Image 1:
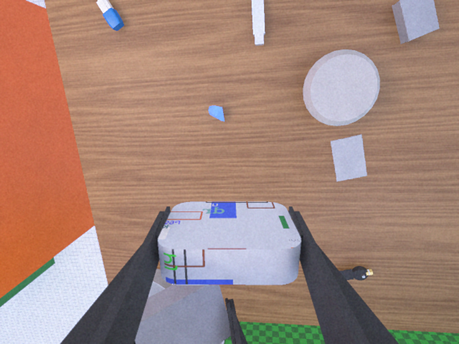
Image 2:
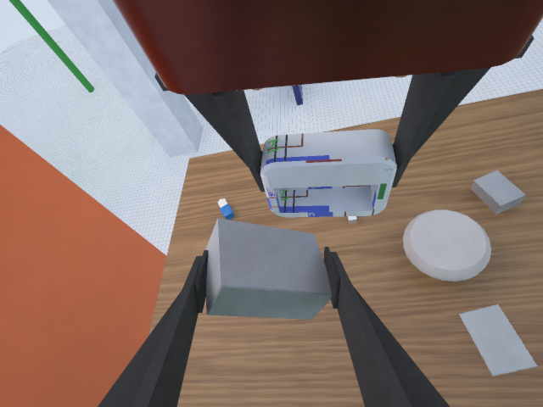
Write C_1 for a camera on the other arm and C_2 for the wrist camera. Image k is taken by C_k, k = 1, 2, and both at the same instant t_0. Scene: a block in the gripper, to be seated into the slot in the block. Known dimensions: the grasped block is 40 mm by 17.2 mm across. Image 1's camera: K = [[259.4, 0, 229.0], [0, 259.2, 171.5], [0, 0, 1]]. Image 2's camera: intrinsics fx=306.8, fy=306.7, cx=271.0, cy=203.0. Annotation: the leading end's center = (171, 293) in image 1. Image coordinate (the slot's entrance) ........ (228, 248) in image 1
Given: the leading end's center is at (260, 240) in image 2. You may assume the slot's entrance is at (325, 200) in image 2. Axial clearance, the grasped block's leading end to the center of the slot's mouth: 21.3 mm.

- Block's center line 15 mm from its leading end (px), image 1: (181, 323)
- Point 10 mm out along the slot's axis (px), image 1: (228, 267)
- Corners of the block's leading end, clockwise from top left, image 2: (218, 218), (312, 233), (295, 258), (207, 247)
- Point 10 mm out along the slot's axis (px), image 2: (325, 219)
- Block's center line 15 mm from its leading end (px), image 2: (266, 271)
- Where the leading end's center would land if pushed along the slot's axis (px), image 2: (265, 196)
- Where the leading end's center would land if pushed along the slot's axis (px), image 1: (168, 253)
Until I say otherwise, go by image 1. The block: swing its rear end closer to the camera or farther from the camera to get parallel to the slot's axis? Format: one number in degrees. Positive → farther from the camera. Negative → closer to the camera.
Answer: 14
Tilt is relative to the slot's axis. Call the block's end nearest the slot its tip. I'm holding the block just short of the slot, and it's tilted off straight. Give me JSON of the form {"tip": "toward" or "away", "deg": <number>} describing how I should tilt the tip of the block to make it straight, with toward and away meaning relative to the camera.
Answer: {"tip": "toward", "deg": 14}
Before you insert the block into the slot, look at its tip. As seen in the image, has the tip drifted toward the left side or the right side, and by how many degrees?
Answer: The left side, 13 degrees
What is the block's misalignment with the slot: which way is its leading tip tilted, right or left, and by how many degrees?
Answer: Left, 13 degrees
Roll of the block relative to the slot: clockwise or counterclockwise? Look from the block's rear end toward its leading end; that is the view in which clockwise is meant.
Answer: Clockwise
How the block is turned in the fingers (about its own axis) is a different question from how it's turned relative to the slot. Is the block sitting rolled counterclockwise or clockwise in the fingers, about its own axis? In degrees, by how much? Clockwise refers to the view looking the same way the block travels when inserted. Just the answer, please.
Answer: 22° clockwise
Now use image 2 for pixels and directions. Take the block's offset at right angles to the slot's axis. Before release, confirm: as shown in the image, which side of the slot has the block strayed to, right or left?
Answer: Left
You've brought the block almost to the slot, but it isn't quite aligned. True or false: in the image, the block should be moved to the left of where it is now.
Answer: False
